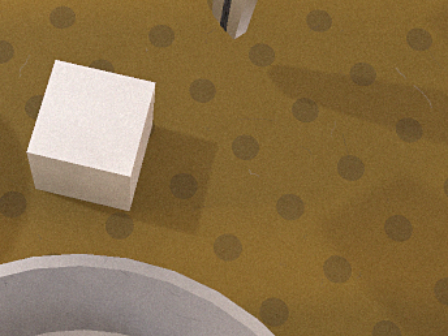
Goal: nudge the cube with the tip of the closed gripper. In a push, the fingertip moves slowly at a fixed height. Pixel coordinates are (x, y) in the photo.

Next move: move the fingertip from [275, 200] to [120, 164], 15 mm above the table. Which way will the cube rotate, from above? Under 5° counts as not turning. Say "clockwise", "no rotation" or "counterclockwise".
clockwise
